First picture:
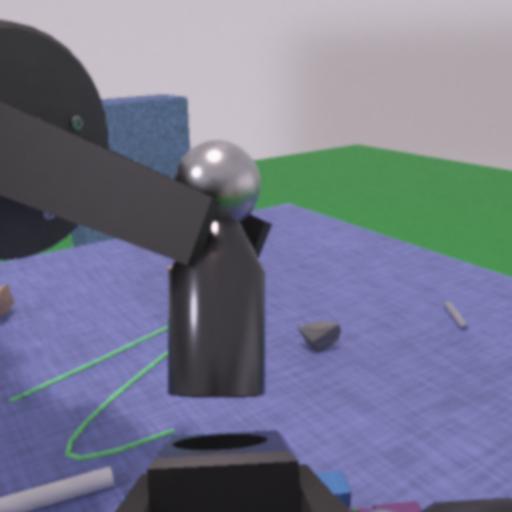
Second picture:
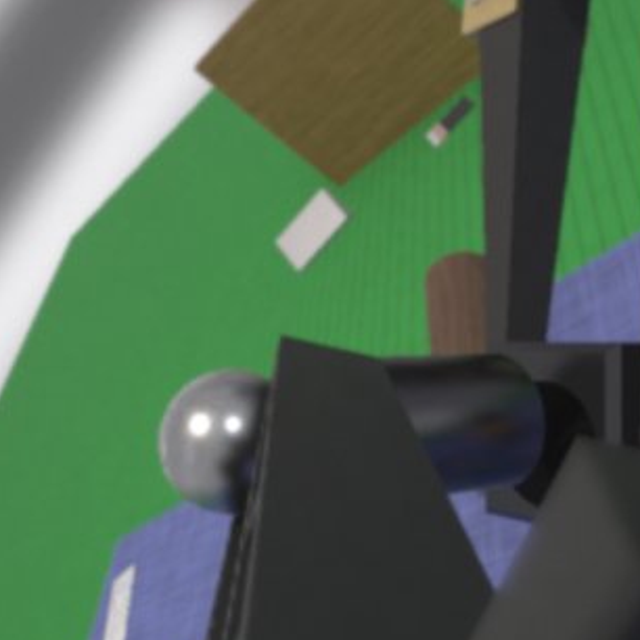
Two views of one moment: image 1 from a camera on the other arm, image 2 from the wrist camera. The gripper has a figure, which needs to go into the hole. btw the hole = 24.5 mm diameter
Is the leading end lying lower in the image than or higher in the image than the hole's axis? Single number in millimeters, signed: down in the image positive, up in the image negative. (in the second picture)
-5.3

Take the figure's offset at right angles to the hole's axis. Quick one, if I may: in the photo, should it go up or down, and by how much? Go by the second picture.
Down, 5.3 mm

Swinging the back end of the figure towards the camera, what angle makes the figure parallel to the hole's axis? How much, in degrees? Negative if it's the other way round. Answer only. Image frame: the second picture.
3.6

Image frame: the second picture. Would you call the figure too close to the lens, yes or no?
Yes

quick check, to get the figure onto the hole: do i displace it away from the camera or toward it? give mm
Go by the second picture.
away from the camera, 0.9 mm
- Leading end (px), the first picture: (216, 394)
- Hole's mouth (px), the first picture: (220, 441)
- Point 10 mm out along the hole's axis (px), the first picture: (217, 402)
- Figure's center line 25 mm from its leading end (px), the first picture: (216, 293)
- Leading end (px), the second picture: (498, 419)
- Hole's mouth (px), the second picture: (544, 444)
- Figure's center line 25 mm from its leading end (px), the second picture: (383, 428)
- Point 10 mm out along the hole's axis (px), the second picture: (506, 448)
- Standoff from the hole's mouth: 12.3 mm
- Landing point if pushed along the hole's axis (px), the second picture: (544, 416)
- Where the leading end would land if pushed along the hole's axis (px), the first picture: (219, 445)
